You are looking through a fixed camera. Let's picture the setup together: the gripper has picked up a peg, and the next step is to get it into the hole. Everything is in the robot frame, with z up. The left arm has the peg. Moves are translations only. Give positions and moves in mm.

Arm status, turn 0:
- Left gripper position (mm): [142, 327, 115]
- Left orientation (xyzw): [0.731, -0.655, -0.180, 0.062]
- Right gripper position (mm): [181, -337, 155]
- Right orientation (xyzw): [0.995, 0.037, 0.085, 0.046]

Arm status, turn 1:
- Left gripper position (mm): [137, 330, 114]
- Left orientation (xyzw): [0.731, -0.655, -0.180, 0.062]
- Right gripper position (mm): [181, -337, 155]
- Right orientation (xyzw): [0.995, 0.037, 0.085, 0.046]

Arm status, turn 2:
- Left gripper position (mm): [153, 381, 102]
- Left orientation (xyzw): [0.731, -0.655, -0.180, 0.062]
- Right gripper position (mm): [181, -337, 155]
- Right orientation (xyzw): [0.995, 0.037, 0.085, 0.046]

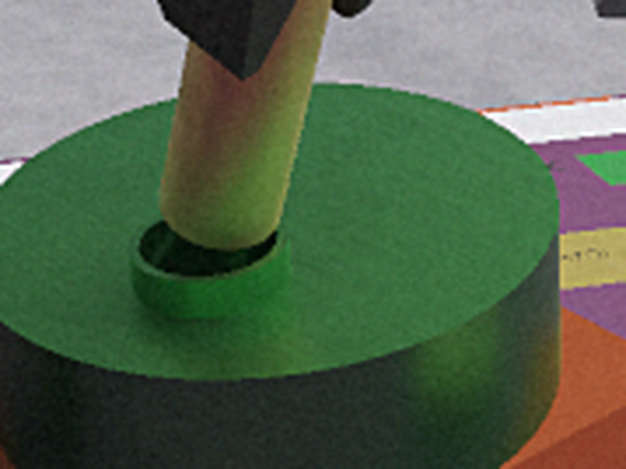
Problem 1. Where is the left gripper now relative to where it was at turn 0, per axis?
[11, 54, -13]

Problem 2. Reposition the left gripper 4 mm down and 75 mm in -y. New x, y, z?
[153, 306, 98]
